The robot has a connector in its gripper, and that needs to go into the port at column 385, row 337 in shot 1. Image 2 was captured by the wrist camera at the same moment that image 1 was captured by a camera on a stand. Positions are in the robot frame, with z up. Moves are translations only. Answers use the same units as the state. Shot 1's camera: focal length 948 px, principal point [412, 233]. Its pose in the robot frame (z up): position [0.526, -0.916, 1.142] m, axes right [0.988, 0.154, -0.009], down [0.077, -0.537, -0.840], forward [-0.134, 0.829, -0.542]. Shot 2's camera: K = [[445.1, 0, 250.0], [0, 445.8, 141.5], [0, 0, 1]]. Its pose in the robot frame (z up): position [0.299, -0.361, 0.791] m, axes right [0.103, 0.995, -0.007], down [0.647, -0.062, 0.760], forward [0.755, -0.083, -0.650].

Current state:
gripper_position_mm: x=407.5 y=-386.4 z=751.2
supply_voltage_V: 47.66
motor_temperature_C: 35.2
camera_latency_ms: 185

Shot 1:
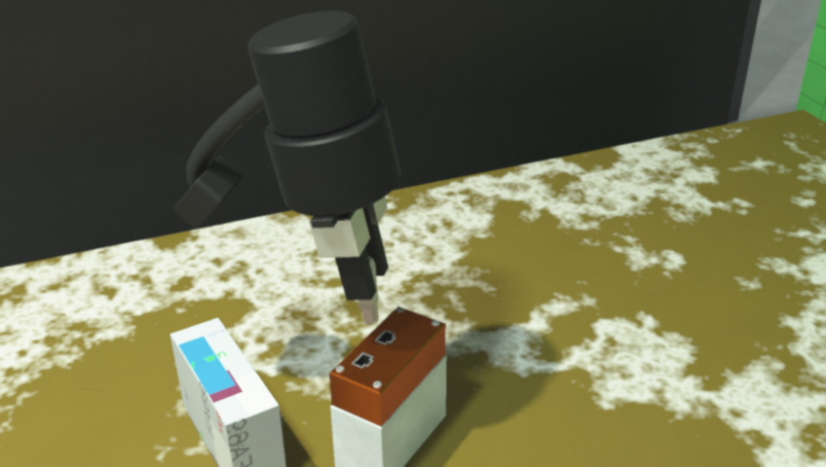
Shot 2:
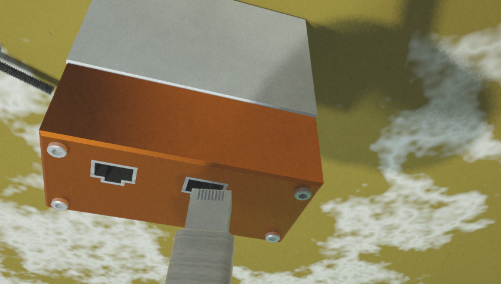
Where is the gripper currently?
x=407.5 y=-386.4 z=751.2
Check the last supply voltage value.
47.66 V
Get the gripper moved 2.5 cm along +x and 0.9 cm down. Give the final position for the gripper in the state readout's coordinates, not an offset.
x=432.5 y=-386.4 z=742.2
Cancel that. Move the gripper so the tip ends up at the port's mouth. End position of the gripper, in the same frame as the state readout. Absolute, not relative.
x=418.9 y=-391.7 z=740.3
